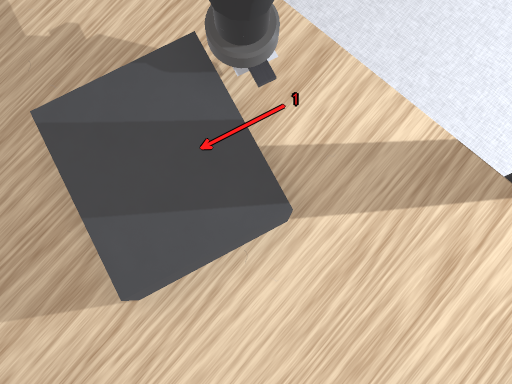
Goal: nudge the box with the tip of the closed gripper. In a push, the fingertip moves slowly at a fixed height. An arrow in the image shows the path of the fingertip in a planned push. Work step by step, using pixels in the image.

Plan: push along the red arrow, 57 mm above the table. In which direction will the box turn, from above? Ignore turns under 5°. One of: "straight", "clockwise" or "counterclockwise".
Center of mass: [166, 169]
Path: [283, 106] to [202, 147]
Looking along the push, its line passes 2 mm left of the center of mass.
That leaves almost no lever to turn it.
Answer: straight
